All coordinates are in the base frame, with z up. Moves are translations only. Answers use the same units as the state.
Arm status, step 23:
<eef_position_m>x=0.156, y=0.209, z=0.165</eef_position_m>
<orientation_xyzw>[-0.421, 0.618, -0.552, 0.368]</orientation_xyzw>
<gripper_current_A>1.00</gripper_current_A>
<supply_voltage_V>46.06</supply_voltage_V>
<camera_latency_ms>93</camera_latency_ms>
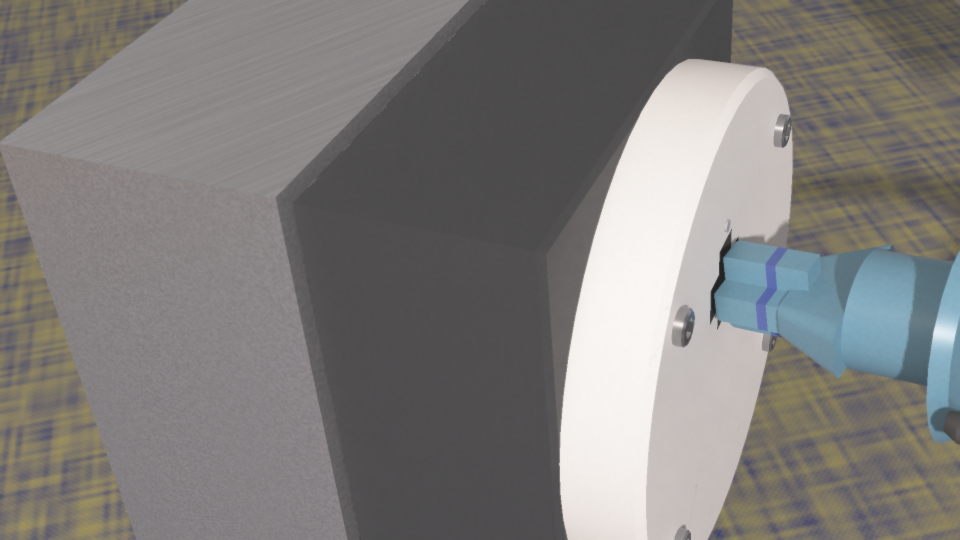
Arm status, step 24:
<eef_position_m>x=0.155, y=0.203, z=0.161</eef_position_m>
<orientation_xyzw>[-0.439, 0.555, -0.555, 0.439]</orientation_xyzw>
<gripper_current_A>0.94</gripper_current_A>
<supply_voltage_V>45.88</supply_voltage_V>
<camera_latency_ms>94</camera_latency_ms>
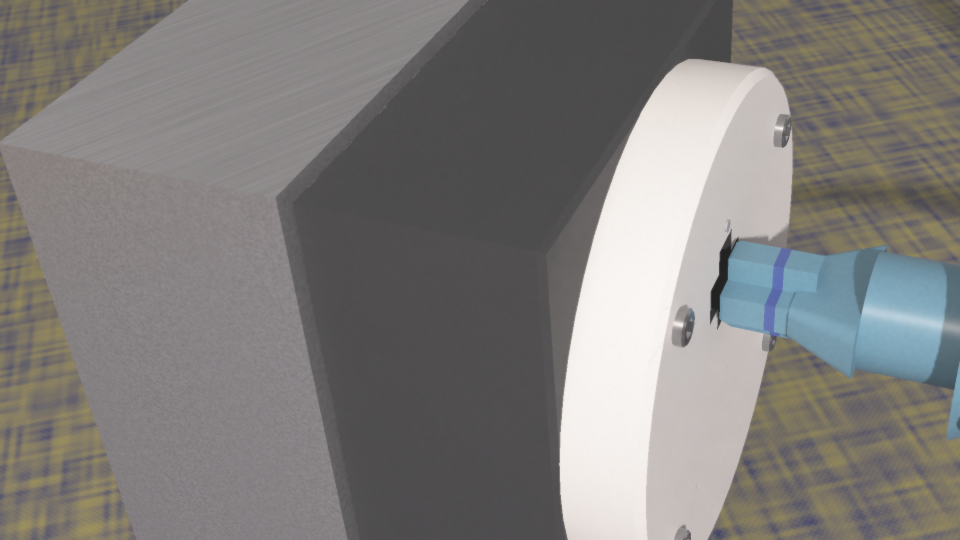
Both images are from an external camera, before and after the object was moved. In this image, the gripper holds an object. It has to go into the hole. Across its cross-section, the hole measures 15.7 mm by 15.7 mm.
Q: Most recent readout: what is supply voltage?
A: 45.88 V
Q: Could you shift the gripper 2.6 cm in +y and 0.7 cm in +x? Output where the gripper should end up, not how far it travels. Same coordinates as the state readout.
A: x=0.162, y=0.229, z=0.161
